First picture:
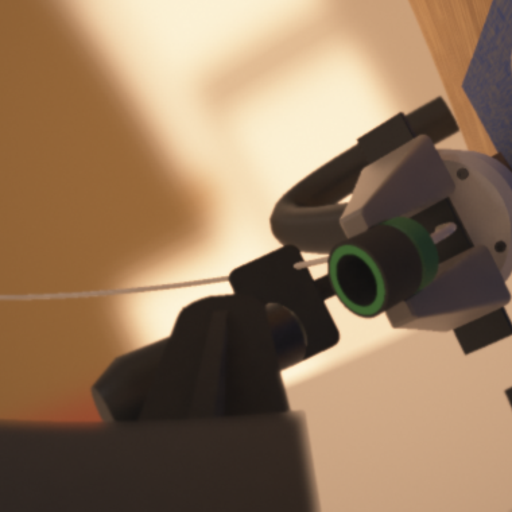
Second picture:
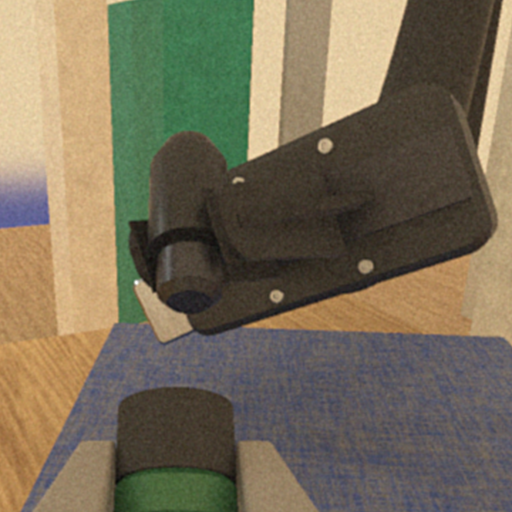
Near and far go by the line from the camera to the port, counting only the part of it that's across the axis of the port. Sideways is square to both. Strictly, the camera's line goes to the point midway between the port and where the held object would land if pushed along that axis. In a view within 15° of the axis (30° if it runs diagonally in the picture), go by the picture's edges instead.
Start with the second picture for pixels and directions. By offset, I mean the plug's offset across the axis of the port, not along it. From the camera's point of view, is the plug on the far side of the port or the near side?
The far side

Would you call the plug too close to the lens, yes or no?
No

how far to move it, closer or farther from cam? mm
closer, 7.1 mm

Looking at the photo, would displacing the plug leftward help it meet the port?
Yes

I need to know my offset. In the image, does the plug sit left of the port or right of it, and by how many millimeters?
Right of it, 3.0 mm
